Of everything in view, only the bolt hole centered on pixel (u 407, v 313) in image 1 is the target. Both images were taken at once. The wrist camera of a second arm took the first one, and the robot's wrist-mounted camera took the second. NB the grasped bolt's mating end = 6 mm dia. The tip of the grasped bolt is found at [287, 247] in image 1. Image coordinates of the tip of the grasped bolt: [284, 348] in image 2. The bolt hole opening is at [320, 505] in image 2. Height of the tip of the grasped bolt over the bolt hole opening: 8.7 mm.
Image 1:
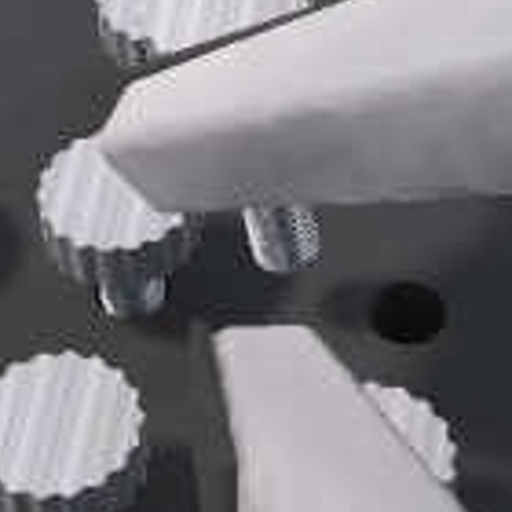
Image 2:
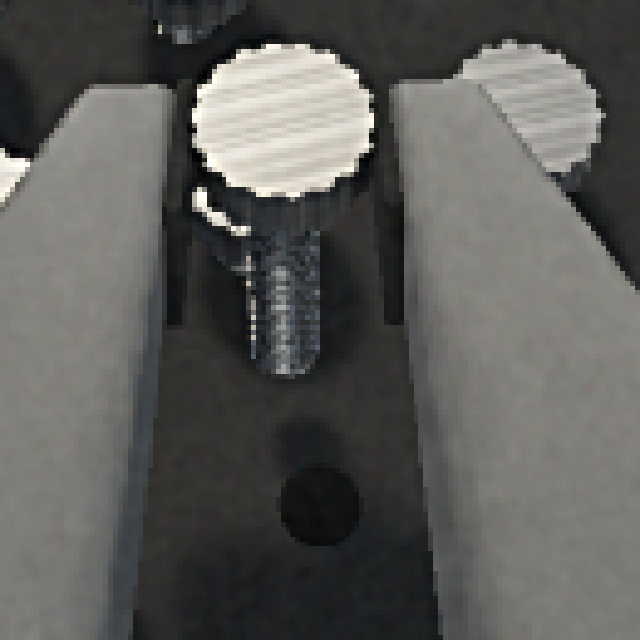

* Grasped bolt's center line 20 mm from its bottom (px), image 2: [283, 210]
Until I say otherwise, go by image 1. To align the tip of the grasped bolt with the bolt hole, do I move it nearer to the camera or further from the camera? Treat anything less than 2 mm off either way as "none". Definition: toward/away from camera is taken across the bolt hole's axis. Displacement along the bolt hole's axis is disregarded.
none
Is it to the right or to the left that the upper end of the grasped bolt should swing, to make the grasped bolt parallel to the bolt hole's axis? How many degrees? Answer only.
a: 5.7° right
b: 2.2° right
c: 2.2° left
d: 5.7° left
a
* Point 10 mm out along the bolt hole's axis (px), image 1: [402, 237]
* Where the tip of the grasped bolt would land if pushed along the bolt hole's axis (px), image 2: [277, 396]
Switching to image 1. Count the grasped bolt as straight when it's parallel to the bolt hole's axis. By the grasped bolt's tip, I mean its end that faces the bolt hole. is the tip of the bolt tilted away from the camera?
yes
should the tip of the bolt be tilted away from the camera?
no
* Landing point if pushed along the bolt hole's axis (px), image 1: [293, 312]
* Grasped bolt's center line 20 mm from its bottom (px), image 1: [248, 97]
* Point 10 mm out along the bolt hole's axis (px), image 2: [330, 451]
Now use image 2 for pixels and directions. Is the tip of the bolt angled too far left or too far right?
Too far right
